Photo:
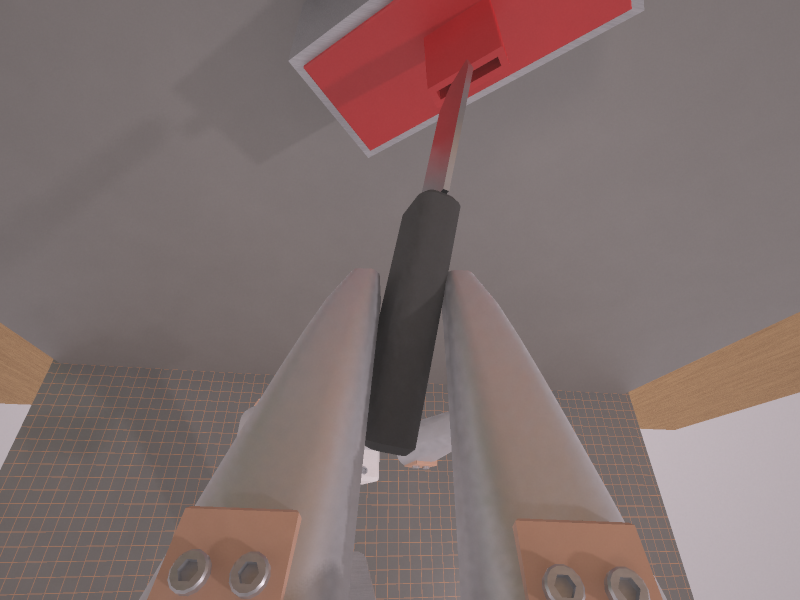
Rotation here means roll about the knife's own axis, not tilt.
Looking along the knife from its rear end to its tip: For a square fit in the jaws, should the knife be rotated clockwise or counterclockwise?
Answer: counterclockwise
